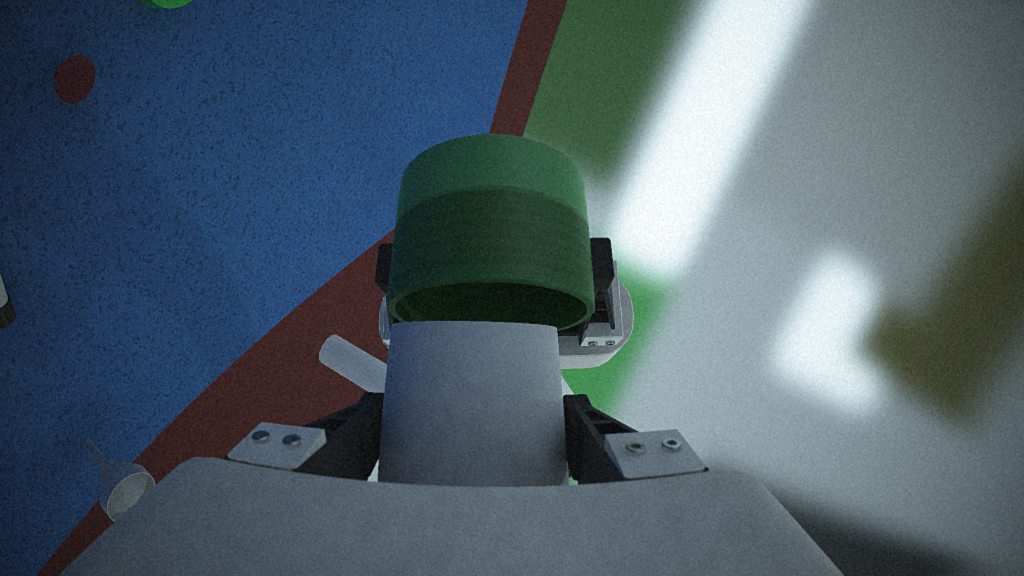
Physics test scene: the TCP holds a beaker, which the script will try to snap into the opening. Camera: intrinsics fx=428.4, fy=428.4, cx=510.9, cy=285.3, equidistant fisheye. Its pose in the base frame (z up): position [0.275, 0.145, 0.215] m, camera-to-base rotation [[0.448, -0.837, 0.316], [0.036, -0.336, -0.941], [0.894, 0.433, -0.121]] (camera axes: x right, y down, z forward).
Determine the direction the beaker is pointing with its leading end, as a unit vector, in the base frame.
[0.88, 0.18, -0.44]
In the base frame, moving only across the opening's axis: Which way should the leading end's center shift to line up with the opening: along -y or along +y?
-y
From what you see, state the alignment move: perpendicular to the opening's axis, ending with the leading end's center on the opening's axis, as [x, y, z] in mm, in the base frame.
[2.3, -3.0, 4.5]
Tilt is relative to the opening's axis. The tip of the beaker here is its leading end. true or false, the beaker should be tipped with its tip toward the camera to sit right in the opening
false
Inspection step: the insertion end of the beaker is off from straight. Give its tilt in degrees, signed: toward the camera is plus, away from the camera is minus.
10.1°
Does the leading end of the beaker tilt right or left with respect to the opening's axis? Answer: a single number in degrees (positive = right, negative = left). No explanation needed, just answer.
0.2
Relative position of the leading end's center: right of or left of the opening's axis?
left
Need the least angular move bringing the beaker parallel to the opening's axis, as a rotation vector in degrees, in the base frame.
[-5, 1, -9]
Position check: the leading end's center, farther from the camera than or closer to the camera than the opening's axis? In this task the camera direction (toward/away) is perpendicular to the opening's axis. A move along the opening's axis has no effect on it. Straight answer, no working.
closer
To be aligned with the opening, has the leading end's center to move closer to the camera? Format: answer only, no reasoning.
no
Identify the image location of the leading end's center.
(474, 328)
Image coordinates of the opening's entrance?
(491, 315)
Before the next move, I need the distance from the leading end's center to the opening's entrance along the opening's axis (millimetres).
5 mm
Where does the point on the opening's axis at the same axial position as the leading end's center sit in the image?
(490, 330)
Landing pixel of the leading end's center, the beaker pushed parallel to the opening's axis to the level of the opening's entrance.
(474, 312)
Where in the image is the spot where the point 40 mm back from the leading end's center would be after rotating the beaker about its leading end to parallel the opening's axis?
(473, 459)
